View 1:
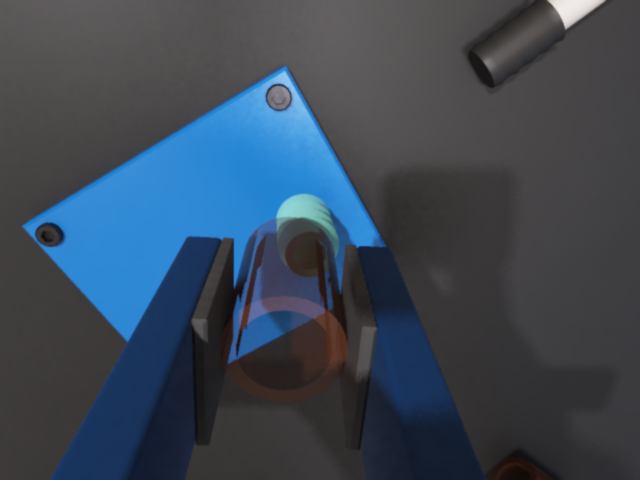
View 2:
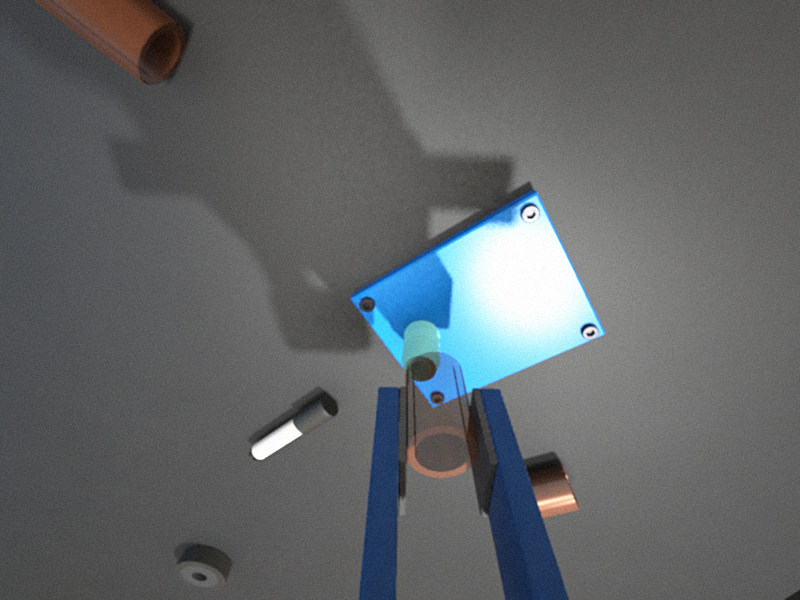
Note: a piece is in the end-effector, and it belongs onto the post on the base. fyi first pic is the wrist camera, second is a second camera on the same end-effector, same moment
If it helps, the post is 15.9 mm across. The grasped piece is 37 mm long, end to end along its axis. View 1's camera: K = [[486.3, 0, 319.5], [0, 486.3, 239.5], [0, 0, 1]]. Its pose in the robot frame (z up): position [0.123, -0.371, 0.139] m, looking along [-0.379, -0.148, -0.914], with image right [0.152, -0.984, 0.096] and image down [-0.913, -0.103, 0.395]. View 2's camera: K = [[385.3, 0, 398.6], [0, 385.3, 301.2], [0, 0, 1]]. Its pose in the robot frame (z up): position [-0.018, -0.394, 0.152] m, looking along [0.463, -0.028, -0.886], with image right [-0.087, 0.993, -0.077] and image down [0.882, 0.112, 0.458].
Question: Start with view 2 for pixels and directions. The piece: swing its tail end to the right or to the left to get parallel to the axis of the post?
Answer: left
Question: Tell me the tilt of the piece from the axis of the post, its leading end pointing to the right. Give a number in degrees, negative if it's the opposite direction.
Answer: -3.6
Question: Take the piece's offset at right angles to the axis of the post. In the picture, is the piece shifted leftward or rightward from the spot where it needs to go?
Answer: It's shifted rightward.
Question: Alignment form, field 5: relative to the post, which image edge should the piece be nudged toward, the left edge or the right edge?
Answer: Left edge
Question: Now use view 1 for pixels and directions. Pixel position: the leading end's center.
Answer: (289, 258)
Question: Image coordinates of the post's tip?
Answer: (310, 254)
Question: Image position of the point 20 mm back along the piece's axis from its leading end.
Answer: (286, 301)
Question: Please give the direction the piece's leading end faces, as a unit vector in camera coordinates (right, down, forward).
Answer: [-0.03, -0.39, 0.92]
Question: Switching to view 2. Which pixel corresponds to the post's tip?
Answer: (420, 369)
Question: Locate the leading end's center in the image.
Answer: (433, 374)
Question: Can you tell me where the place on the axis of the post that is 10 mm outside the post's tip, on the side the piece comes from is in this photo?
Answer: (419, 385)
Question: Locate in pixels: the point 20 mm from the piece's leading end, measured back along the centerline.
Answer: (437, 412)
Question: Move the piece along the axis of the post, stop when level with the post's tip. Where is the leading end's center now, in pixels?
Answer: (433, 370)
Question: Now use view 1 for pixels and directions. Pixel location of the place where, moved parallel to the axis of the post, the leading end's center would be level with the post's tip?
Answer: (288, 253)
